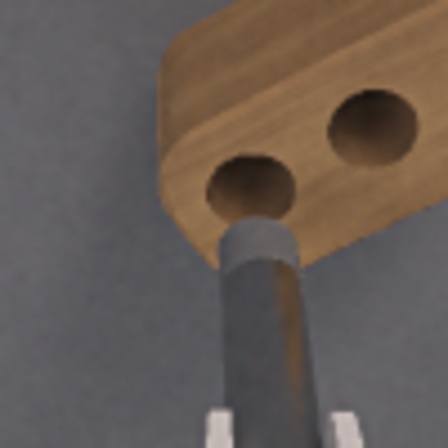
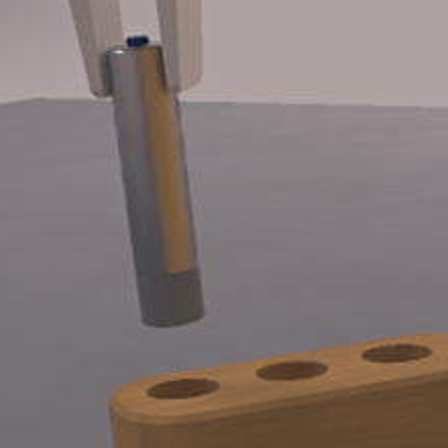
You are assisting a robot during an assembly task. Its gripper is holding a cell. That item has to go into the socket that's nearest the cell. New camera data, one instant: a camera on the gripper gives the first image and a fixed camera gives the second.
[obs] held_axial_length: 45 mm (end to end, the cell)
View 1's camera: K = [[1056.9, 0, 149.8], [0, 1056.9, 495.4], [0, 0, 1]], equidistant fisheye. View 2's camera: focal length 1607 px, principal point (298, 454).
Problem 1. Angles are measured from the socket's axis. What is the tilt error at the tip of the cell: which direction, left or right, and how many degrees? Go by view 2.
Right, 2°

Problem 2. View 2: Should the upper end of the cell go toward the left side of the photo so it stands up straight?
No

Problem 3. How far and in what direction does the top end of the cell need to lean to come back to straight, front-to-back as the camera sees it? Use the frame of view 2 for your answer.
2° away from the camera

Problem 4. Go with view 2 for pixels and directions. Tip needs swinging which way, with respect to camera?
Toward the camera.
